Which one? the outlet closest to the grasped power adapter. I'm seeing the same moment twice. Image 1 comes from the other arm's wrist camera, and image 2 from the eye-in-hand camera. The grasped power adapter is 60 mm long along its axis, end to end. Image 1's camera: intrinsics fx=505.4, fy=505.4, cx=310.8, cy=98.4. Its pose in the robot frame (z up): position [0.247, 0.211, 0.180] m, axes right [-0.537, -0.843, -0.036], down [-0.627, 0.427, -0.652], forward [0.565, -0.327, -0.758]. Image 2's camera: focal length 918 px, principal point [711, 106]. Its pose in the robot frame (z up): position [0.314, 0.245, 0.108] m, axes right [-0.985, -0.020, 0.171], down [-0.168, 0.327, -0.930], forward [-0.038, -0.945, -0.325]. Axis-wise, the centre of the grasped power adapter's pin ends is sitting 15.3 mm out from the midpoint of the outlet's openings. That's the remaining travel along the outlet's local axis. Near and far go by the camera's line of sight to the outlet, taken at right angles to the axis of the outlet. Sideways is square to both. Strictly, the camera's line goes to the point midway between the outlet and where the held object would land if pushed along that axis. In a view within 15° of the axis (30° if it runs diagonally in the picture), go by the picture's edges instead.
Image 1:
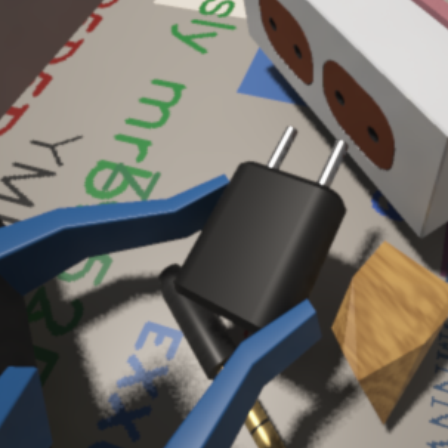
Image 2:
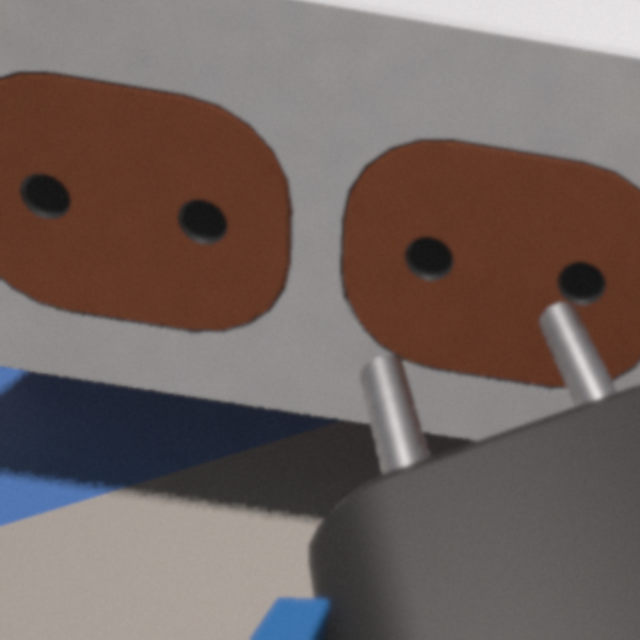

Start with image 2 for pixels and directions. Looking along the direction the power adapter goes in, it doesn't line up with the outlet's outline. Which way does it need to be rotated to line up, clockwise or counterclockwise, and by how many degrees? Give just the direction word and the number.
clockwise 8.5
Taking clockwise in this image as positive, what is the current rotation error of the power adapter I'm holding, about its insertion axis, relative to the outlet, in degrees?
-8.5°
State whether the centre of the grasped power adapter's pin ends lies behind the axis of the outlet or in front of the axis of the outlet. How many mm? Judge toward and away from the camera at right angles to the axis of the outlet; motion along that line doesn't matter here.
in front, 0.2 mm
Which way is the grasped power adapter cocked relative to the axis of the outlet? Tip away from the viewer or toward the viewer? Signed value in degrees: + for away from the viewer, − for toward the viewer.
-3.5
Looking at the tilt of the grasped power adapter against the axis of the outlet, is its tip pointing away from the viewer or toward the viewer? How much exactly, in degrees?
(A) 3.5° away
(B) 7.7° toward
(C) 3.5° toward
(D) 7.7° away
C
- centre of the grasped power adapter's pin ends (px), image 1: [317, 135]
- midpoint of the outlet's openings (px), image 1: [355, 115]
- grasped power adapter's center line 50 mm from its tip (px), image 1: [243, 282]
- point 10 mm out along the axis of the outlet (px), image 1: [330, 128]
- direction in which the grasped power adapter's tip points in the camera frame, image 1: [0.43, -0.81, 0.41]
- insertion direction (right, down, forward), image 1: [0.84, -0.43, 0.33]
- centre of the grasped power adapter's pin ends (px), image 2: [472, 339]
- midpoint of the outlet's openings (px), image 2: [505, 271]
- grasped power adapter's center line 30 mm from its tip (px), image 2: [566, 595]
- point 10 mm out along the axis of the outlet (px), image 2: [485, 314]
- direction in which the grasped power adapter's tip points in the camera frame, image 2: [-0.45, -0.55, 0.71]
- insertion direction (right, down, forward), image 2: [0.02, -0.33, 0.94]
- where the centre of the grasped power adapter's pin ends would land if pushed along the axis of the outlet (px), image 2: [505, 269]
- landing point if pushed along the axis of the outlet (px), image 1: [355, 115]
